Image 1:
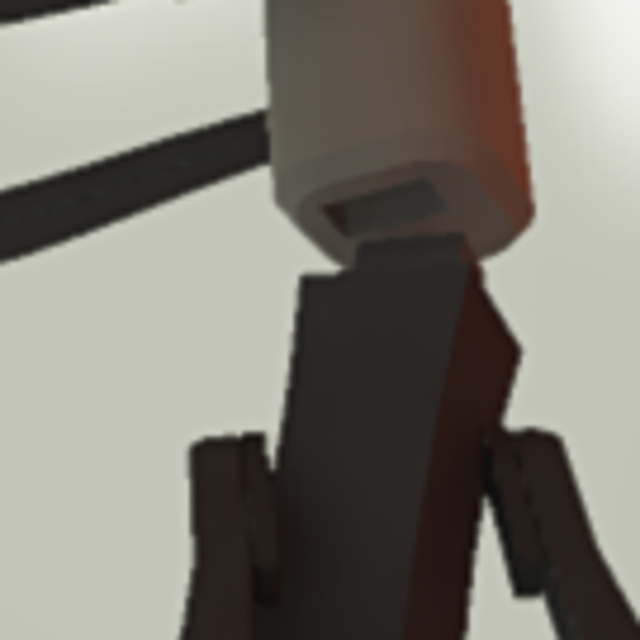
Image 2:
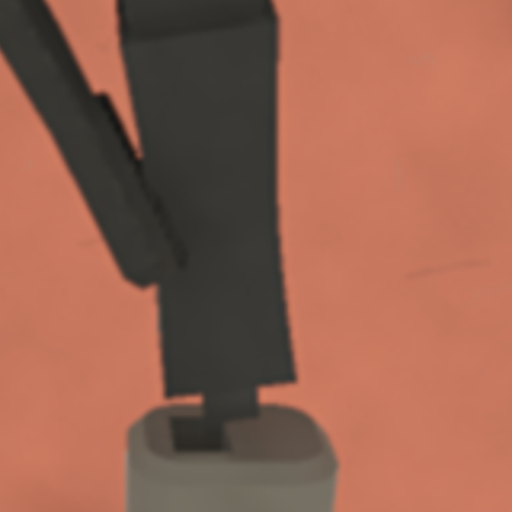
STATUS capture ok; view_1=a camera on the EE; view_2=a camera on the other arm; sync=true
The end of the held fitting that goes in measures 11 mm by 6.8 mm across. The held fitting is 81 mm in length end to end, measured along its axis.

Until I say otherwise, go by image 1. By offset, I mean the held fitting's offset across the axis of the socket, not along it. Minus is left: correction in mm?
-3.3 mm
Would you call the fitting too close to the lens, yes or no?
No
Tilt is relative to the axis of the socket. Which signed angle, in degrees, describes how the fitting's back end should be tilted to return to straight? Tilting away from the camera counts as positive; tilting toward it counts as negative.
+5°
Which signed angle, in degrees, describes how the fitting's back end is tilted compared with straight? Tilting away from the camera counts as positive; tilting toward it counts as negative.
-5°
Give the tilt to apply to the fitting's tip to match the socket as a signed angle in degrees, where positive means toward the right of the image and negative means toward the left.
-13°
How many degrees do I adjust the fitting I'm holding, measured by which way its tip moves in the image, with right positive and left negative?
-13°
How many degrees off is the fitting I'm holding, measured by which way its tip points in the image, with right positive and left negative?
13°
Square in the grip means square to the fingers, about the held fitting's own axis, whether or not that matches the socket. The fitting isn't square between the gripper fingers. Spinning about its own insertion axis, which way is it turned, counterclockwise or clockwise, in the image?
counterclockwise
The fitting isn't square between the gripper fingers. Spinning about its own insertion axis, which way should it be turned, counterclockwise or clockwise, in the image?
clockwise
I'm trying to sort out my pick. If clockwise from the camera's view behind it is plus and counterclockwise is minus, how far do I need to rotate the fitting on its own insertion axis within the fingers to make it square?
27°
